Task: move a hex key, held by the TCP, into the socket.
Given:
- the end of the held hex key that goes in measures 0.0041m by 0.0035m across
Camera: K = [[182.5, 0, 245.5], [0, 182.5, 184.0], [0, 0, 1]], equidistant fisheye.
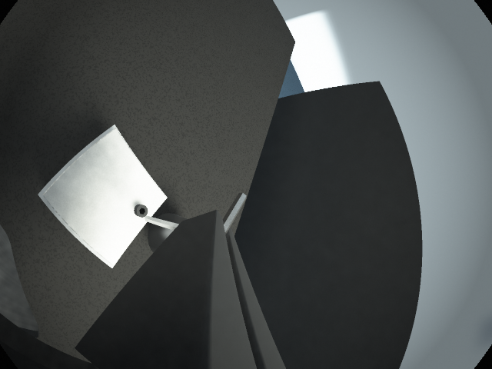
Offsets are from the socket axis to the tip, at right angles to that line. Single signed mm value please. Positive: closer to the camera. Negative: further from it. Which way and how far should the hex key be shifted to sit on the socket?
-3.1

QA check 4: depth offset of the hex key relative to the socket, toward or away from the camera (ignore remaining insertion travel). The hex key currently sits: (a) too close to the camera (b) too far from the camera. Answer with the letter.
a

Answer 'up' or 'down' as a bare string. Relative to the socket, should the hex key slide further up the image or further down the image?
up
